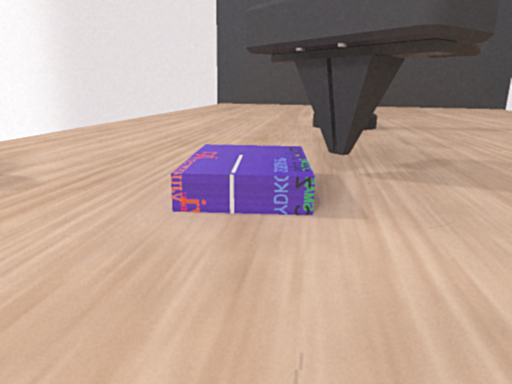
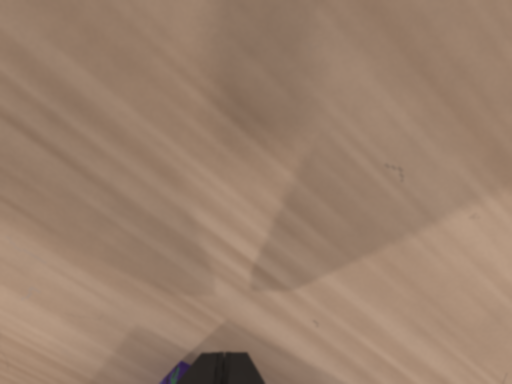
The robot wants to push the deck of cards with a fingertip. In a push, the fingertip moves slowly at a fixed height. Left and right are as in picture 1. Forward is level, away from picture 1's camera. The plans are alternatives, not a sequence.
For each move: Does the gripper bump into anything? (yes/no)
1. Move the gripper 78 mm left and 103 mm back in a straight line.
yes
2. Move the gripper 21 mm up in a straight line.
no
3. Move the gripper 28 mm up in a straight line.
no
